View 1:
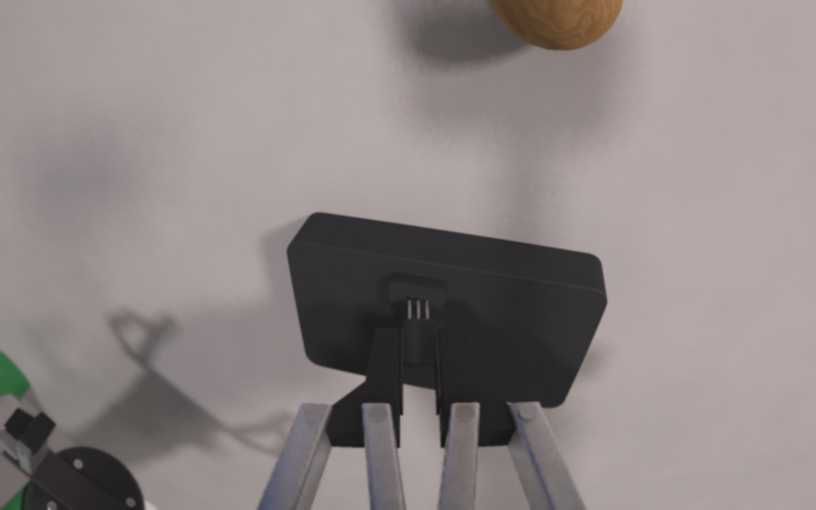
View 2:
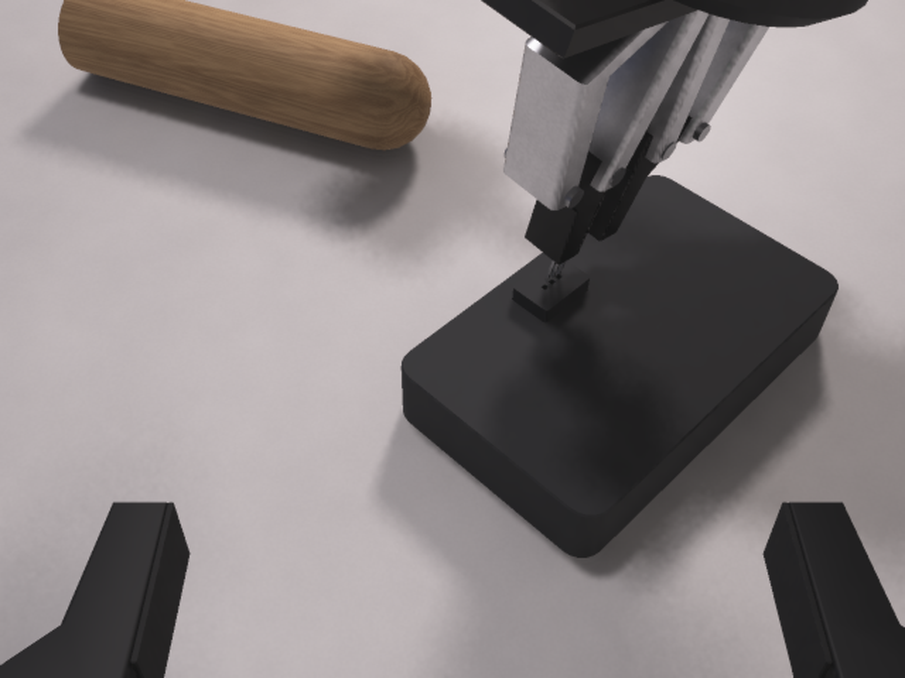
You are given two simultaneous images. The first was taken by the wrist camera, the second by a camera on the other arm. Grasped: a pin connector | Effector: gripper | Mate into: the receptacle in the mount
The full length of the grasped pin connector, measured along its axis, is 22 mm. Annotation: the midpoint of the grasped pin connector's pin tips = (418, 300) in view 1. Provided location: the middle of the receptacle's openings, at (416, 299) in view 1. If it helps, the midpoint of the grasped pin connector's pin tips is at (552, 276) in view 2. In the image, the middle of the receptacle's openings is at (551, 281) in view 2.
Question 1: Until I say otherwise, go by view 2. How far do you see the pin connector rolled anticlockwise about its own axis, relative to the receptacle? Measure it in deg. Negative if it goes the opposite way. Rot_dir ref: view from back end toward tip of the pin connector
1
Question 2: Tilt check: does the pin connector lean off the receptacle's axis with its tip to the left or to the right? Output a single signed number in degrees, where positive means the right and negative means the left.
-13
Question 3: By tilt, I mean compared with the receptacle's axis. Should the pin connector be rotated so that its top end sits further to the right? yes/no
no
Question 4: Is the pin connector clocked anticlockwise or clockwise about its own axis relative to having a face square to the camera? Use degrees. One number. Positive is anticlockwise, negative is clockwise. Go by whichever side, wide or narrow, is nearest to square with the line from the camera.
-24
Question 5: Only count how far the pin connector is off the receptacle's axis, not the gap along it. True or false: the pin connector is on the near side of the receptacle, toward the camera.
False
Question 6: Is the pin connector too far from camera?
Yes
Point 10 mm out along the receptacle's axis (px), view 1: (408, 323)
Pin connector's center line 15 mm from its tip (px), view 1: (419, 342)
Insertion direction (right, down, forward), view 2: [-0.01, 0.65, 0.76]
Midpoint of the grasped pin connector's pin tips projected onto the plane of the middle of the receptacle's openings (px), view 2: (552, 279)
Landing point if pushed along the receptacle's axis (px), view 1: (418, 298)
